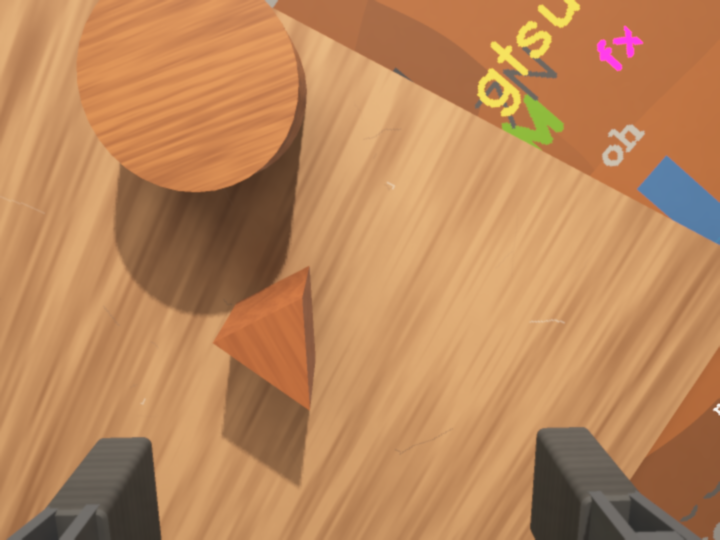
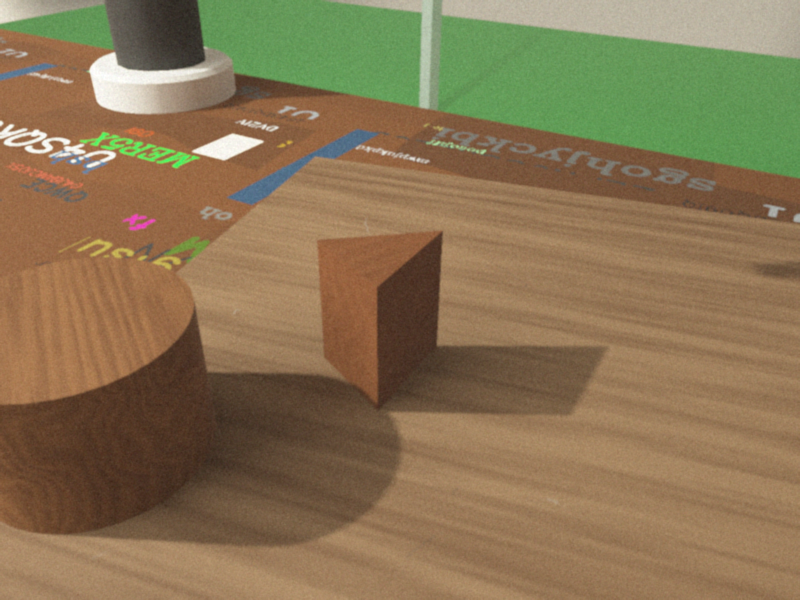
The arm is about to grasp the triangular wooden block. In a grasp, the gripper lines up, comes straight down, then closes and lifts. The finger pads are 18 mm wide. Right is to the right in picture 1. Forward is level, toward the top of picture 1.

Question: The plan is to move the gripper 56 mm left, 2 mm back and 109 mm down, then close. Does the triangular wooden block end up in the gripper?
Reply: No.

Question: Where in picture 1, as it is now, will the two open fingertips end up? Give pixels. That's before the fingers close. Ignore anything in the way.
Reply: (92, 312) and (277, 308)

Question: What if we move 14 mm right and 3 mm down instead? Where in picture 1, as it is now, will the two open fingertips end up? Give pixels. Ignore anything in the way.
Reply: (243, 479) and (606, 470)

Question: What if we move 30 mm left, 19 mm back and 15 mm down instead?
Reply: (39, 528) and (358, 519)

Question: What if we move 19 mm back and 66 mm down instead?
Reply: (232, 412) and (455, 407)
